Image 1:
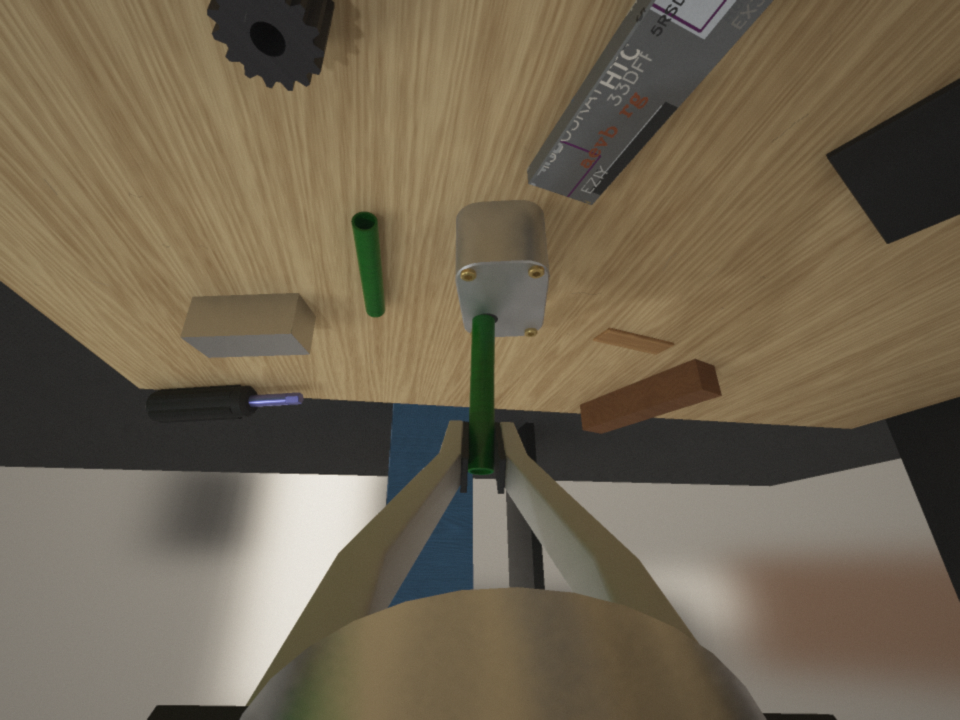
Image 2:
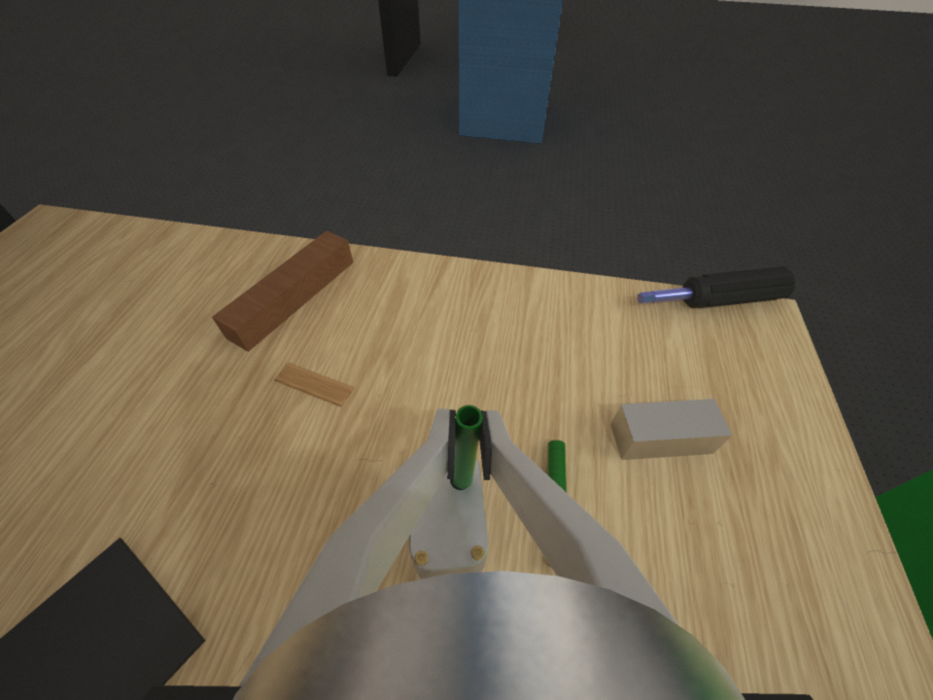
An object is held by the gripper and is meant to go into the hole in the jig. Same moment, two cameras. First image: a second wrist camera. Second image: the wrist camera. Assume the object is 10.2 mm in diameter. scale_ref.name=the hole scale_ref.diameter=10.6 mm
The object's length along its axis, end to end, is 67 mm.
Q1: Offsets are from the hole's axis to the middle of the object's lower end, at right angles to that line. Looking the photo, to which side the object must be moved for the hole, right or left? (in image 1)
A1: Right
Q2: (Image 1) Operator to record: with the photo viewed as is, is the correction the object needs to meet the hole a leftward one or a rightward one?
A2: Rightward
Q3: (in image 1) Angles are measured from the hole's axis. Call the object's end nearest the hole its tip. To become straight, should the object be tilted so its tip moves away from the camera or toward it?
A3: It should be tilted so its tip moves toward the camera.
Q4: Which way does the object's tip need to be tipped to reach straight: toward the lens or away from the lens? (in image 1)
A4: Toward the lens, by 2°.
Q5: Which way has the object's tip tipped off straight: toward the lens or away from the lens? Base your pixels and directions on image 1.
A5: Away from the lens, by 2°.
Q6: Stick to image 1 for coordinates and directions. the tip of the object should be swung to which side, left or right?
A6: left
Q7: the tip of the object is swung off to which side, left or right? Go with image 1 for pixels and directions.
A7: right
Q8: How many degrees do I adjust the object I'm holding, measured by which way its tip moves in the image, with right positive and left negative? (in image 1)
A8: -2°
